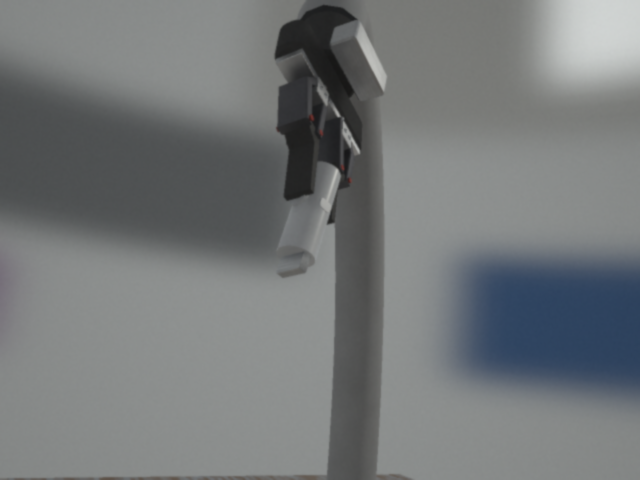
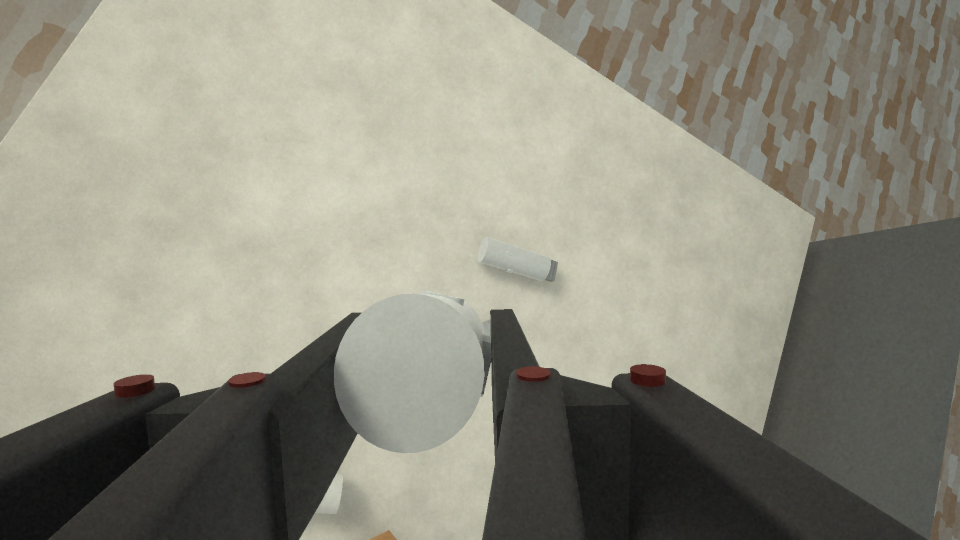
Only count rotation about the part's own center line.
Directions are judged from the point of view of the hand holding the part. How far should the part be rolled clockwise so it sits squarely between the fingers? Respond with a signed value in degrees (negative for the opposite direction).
-14
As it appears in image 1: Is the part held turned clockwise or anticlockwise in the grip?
anticlockwise
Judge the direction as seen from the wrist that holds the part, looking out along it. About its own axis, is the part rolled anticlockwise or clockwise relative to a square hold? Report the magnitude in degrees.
clockwise, 14°
